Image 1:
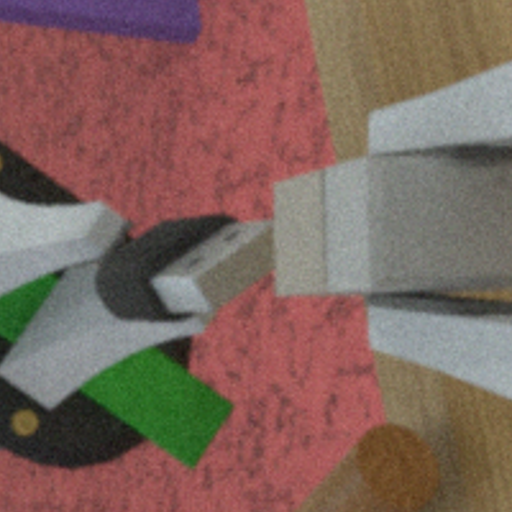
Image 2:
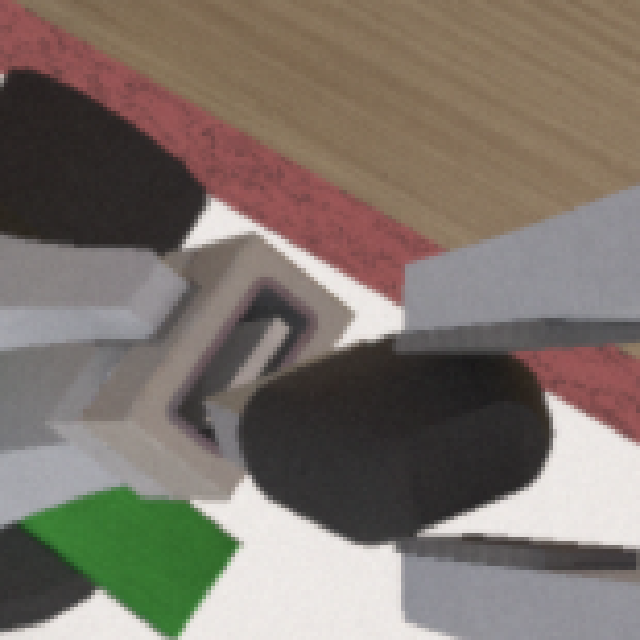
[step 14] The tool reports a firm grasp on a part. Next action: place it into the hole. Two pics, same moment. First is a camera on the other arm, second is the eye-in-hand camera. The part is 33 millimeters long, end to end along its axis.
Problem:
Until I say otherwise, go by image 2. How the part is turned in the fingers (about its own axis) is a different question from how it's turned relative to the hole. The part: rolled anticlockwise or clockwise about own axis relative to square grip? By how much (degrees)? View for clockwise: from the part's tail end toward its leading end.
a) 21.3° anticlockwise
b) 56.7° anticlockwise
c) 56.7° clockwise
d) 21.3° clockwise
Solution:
a
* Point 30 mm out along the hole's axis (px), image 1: [262, 255]
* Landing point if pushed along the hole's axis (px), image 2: [194, 404]
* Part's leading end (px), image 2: [294, 398]
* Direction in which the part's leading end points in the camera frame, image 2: [-0.23, -0.13, 0.96]
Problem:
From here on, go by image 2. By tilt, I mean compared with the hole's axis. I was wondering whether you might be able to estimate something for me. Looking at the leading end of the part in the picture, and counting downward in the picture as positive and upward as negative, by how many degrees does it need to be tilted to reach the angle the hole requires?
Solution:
+6.8°
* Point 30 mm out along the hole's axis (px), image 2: [393, 352]
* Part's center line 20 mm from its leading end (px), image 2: [390, 434]
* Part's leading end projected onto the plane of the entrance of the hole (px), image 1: [317, 254]
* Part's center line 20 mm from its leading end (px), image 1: [173, 268]
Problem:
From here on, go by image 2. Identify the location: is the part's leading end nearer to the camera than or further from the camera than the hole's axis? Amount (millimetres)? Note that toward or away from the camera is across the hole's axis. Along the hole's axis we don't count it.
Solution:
4.1 mm nearer
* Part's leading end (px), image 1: [245, 265]
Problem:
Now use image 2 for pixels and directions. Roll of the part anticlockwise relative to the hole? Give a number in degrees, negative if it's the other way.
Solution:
-32.5
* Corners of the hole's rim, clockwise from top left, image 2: [264, 283], [311, 320], [221, 450], [173, 412]
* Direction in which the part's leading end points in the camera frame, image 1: [0.42, -0.04, -0.91]
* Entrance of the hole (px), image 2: [242, 366]
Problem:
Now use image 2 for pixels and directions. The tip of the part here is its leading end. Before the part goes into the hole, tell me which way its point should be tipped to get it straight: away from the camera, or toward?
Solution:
Toward
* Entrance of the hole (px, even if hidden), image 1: [362, 239]
